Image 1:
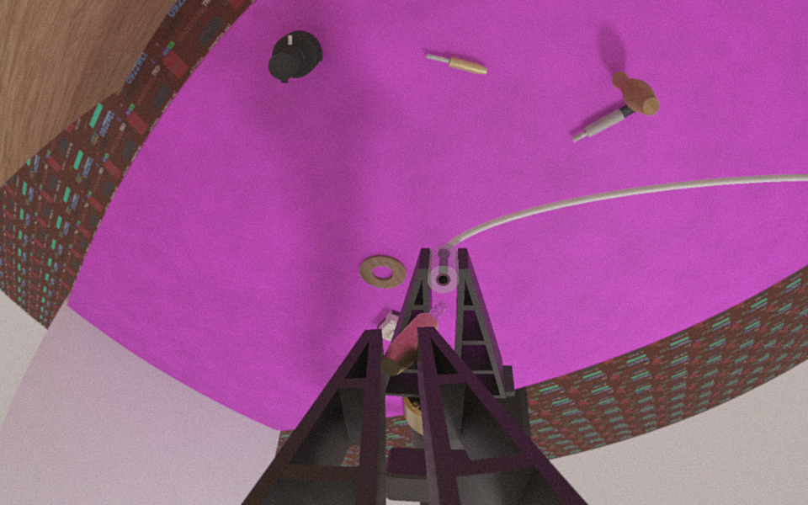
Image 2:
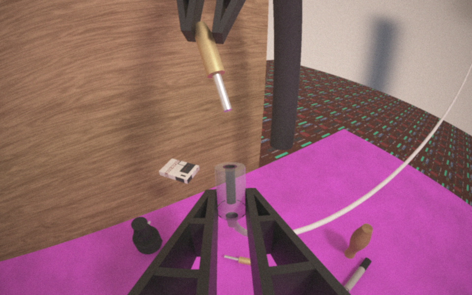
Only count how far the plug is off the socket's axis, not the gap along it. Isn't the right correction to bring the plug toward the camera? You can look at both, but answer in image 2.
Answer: Yes
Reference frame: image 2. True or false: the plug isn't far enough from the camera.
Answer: False
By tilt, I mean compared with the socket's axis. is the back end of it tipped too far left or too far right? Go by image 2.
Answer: left
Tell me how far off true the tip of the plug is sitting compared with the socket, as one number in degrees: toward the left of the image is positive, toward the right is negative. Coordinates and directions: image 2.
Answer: -16°
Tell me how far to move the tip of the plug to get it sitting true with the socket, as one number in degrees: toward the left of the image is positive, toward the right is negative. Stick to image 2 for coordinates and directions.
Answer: 16°
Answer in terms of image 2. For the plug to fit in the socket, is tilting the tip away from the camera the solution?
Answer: Yes
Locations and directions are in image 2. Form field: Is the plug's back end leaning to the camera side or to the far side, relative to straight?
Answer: The back end leans 12° to the far side.
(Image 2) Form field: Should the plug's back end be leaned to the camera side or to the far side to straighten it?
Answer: The back end should be leaned 12° to the camera side.
